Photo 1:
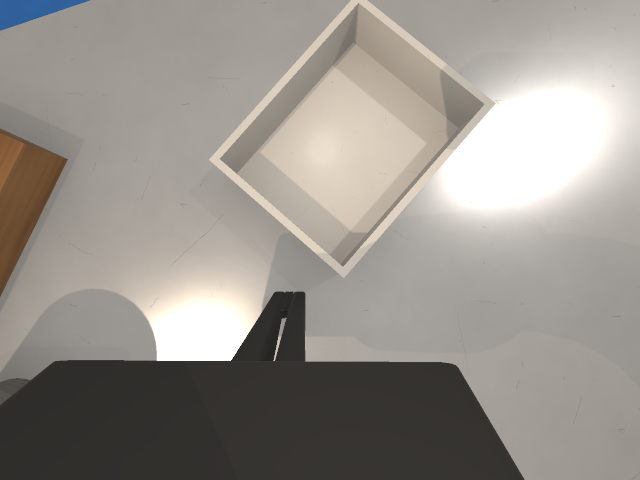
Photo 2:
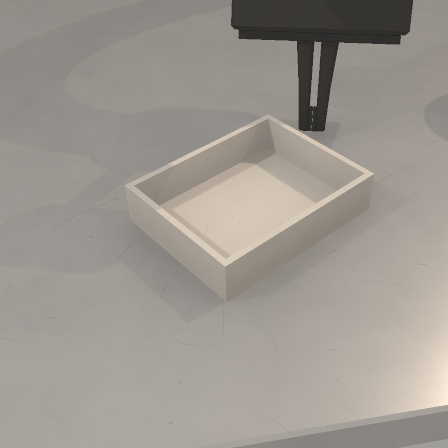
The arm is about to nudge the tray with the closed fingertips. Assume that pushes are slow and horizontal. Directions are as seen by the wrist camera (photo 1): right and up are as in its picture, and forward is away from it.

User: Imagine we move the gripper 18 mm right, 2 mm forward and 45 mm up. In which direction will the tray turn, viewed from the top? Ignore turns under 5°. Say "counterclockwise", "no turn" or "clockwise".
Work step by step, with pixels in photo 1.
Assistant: The push goes from [289, 295] to [321, 218].
In photo 1, it goes mostly up.
The center of mass is at [347, 146].
The push's line passes through the center of mass.
Pushing up, through the center of mass, slides it with almost no turn.
Answer: no turn

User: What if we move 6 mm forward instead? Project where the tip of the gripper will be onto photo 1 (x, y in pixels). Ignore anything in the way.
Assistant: [291, 292]
